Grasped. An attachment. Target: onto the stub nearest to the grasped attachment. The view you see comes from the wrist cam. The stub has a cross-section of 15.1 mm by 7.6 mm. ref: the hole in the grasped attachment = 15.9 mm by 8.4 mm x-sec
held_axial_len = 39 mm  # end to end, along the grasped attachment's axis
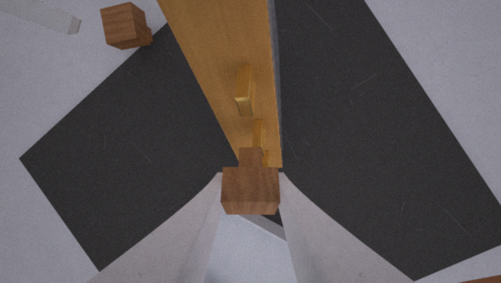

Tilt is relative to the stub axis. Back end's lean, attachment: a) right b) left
a
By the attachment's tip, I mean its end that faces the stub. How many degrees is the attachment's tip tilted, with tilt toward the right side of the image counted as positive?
-3°
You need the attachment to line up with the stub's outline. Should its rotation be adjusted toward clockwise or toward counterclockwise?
It should be adjusted toward counterclockwise.
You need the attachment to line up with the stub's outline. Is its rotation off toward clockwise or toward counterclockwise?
It's off toward clockwise.
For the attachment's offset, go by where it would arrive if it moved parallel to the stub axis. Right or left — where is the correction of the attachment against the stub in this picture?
Right
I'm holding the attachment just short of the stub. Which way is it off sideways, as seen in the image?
Left.
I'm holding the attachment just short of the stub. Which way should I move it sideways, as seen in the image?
Right.
